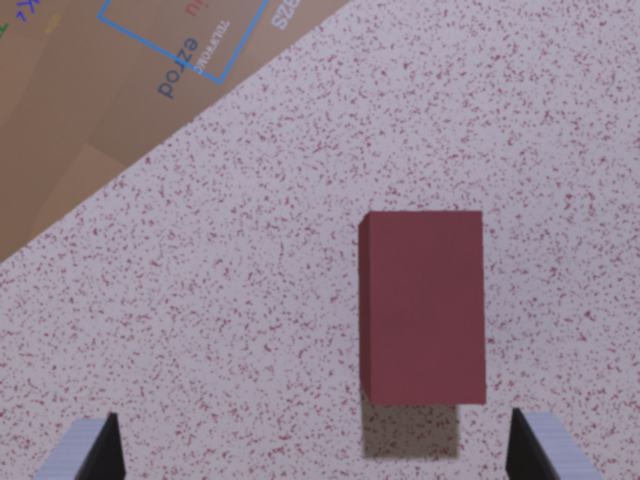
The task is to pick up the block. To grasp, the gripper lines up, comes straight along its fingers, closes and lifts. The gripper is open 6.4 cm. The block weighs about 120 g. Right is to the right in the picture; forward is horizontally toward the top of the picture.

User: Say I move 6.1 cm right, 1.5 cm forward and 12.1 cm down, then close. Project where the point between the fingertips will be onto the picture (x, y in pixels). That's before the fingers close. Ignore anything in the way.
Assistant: [484, 311]

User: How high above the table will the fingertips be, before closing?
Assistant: 3.8 cm

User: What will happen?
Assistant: A finger hits the block on the way in.
